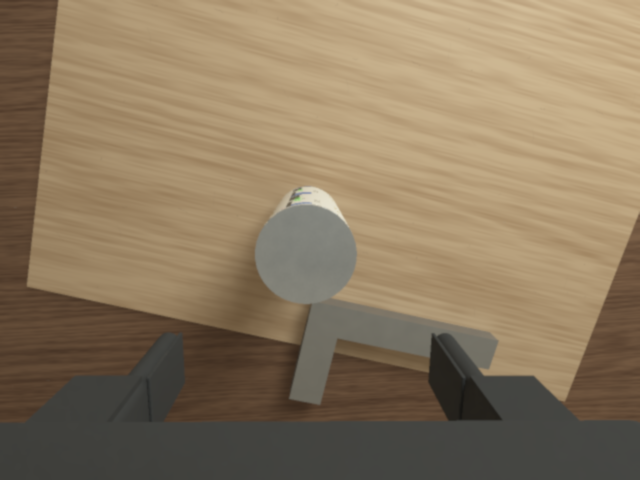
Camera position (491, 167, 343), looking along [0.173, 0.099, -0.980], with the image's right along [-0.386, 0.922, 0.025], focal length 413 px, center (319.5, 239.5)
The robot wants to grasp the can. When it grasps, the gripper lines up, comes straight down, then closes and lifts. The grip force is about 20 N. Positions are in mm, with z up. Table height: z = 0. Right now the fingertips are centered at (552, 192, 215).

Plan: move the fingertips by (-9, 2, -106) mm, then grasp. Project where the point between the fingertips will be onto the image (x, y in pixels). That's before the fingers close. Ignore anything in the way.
(318, 258)

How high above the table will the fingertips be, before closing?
109 mm

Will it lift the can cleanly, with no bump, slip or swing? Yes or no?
Yes

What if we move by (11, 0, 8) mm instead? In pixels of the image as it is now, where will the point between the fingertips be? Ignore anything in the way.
(294, 400)

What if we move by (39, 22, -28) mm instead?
(320, 423)
